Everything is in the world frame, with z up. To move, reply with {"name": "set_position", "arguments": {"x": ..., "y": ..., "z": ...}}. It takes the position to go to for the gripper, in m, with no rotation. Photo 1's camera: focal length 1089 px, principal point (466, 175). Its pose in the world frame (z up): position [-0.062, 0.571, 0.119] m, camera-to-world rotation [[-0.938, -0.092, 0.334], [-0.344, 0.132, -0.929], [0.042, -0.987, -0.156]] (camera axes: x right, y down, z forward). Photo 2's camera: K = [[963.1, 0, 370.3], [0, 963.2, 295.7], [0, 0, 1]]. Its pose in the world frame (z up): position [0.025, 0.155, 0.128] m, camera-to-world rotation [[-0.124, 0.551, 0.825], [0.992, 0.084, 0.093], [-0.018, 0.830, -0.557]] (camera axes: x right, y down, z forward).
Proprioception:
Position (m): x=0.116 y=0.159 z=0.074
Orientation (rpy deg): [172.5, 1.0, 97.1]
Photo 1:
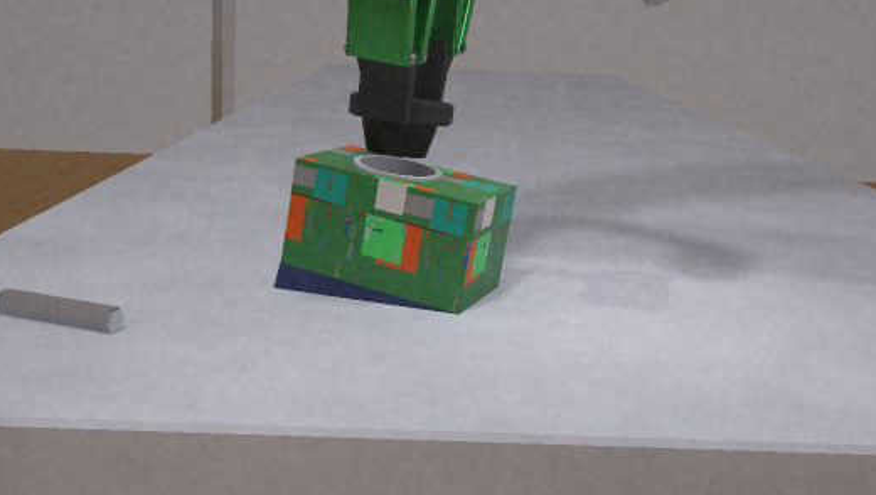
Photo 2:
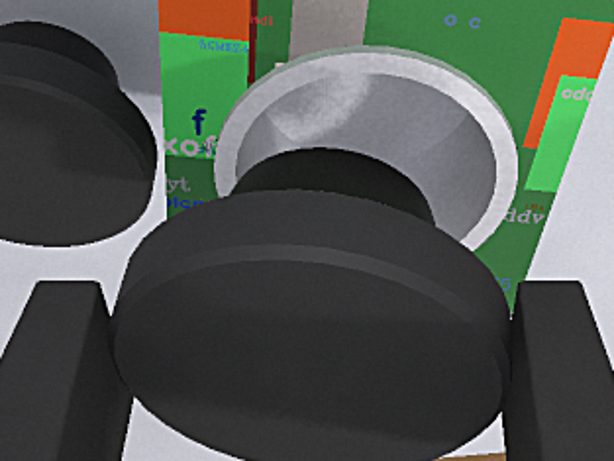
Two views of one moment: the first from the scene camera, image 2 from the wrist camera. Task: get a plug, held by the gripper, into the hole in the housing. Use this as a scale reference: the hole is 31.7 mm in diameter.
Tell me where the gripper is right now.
x=0.116 y=0.159 z=0.074

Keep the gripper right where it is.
{"name": "set_position", "arguments": {"x": 0.116, "y": 0.159, "z": 0.074}}

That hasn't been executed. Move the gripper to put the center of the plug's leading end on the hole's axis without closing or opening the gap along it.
{"name": "set_position", "arguments": {"x": 0.113, "y": 0.163, "z": 0.074}}
